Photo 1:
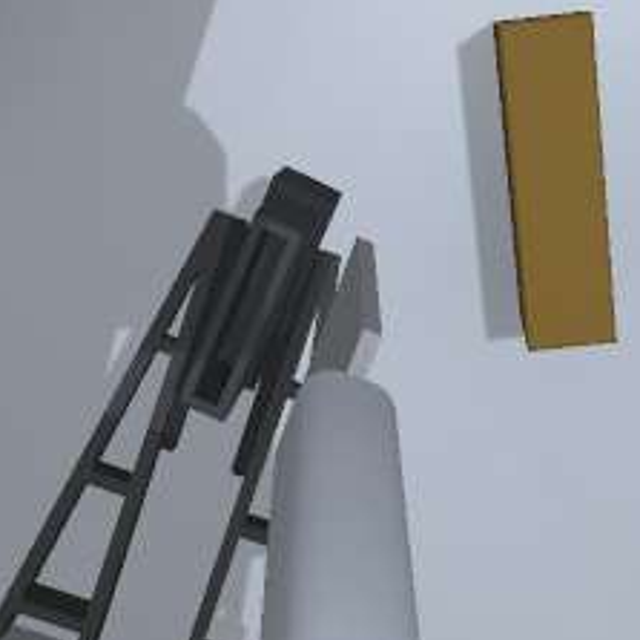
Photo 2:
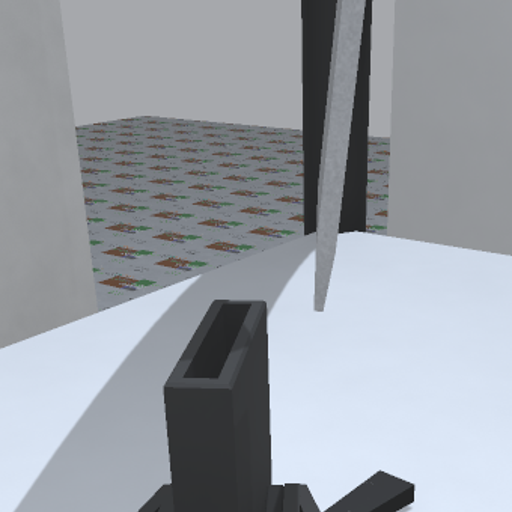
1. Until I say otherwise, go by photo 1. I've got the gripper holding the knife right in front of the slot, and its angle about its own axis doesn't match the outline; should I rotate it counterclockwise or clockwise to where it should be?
Rotate it 4° clockwise.
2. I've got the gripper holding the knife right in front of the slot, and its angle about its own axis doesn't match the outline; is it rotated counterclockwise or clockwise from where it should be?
It's rotated 4° counterclockwise from where it should be.
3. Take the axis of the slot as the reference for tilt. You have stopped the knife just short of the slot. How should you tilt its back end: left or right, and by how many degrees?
Left, 4°
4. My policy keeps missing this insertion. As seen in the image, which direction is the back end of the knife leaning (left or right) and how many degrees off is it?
Right, 4 degrees
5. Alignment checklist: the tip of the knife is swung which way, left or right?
left
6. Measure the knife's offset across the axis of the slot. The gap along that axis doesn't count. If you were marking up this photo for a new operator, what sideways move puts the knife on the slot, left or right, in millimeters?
Left, 14 mm
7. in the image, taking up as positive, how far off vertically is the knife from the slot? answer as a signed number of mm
+2 mm
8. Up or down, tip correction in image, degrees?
Down 7°
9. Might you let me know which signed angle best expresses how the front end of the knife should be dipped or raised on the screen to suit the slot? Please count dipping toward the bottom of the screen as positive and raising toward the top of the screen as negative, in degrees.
+7°
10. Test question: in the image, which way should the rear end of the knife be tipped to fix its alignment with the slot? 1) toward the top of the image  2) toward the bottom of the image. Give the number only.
1
